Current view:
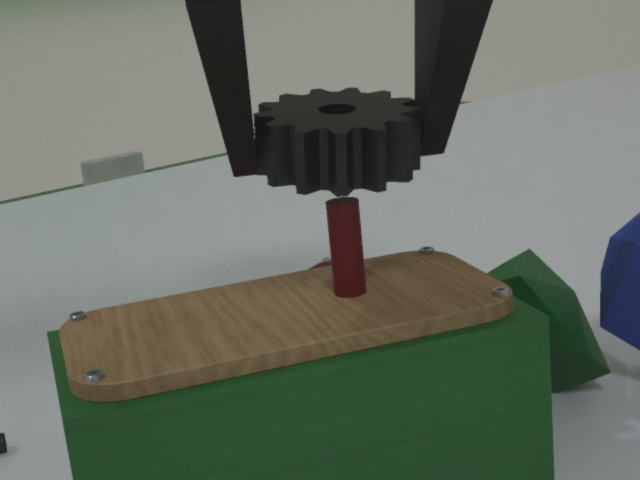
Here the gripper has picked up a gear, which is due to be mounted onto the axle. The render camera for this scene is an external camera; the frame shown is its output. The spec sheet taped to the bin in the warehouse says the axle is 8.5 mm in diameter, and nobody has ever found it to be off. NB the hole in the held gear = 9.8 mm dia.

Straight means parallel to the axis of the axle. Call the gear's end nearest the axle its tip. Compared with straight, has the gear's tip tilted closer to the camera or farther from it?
Farther from the camera.
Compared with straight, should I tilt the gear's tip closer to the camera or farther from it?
Closer to the camera.
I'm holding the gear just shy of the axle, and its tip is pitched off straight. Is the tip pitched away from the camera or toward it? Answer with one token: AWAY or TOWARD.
AWAY
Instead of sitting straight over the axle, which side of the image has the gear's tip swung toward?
Left
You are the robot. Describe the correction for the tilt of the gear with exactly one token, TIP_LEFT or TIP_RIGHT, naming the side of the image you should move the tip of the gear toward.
TIP_RIGHT
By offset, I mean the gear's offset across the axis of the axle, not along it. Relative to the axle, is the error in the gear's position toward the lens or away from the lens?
Away from the lens
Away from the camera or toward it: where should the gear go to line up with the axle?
Toward it
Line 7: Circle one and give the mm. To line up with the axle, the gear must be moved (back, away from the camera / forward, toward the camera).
Forward, toward the camera, 5 mm
